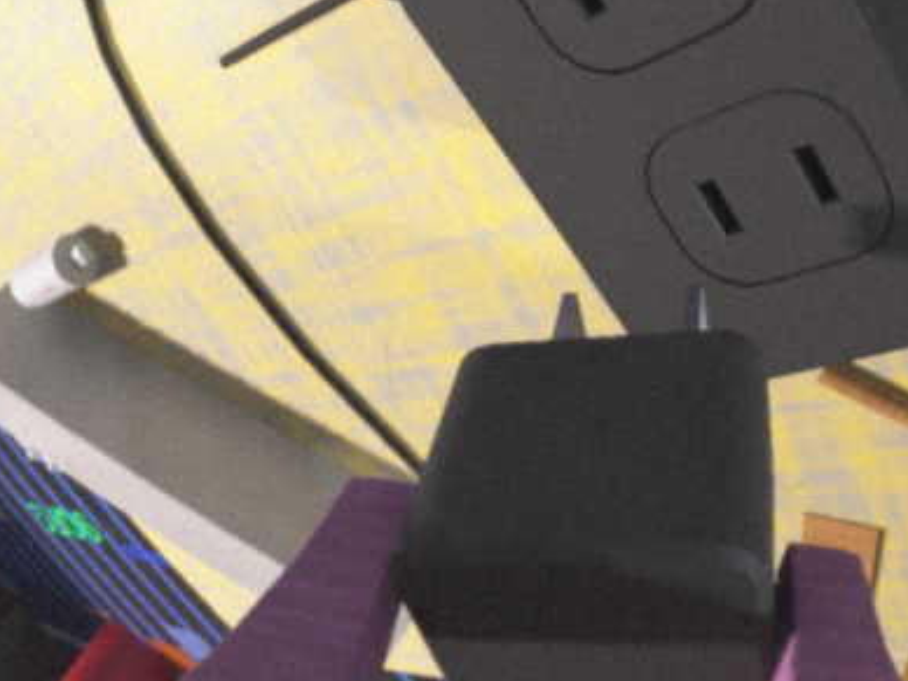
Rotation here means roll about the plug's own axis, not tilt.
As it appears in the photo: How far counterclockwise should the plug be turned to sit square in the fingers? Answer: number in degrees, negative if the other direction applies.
-15

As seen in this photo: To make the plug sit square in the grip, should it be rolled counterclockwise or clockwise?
clockwise

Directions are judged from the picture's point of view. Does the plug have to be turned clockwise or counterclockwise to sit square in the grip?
clockwise

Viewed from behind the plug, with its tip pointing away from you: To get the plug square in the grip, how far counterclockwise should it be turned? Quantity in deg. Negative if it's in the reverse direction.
-15
